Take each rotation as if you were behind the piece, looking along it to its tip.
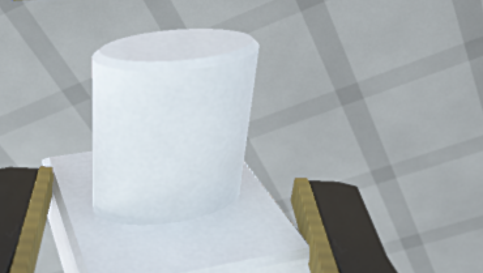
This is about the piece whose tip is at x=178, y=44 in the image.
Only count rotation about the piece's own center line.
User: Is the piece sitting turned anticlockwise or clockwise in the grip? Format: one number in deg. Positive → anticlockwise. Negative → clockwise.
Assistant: -19.2
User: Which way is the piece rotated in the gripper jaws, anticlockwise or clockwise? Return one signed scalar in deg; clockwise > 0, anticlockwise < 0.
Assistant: 19.2
